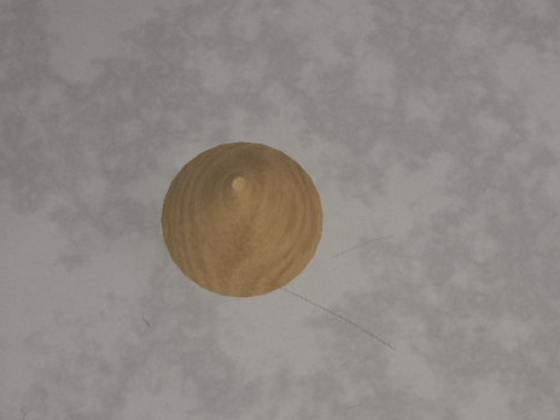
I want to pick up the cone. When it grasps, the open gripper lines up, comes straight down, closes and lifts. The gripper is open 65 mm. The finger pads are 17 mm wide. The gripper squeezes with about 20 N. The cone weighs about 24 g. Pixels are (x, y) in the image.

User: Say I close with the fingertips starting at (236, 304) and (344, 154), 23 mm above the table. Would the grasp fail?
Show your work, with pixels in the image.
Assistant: Way in: clear.
The fingers overlap it by 3 mm from their tips.
They only catch its edge, so the first finger pushes it aside.
Answer: Yes.
